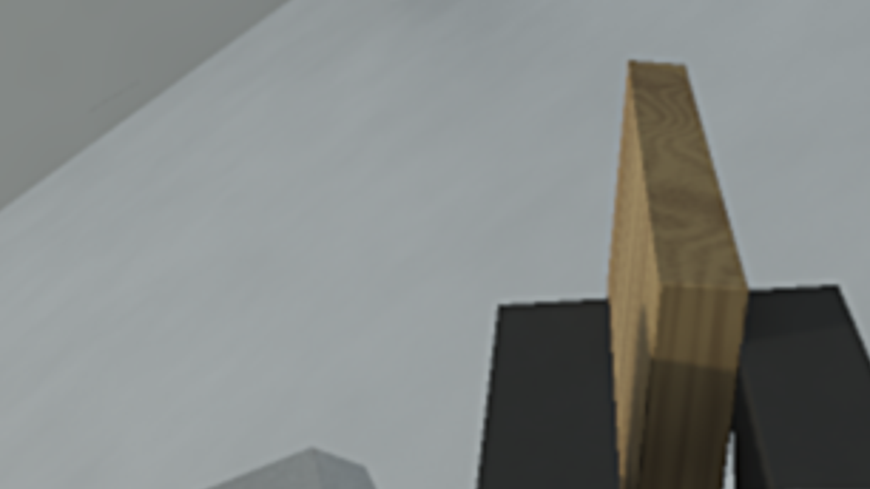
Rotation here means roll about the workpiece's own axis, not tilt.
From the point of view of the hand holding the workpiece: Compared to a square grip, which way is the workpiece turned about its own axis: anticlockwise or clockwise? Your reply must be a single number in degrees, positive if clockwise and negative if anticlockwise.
8
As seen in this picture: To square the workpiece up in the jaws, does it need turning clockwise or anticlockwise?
Anticlockwise
